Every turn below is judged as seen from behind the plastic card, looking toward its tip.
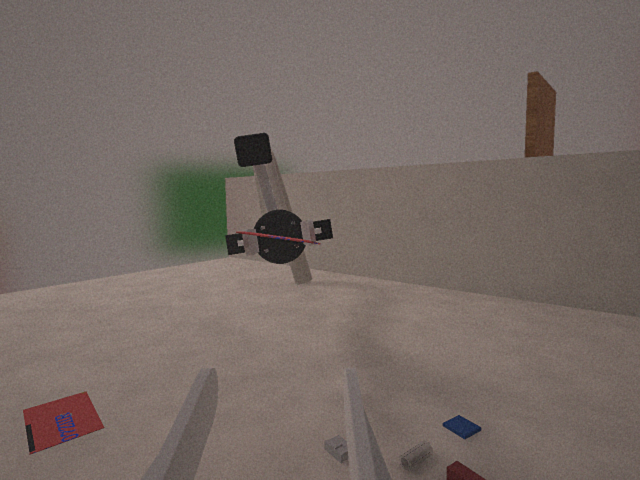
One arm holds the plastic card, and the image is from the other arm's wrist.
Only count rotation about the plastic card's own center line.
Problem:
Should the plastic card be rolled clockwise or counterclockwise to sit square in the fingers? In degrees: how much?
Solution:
17.0 degrees clockwise
